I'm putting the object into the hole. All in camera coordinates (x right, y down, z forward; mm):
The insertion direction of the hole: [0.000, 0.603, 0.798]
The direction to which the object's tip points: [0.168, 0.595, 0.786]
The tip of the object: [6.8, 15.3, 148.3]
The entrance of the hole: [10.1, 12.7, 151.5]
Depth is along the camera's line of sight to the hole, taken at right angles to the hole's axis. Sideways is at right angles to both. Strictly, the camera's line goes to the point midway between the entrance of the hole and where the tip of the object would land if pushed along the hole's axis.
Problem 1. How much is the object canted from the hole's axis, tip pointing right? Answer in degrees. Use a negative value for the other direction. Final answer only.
9.6
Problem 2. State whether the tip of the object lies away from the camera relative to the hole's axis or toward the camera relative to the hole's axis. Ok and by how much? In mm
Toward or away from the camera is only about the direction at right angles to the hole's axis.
Toward, 4.3 mm
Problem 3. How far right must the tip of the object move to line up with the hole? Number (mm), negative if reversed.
2.9
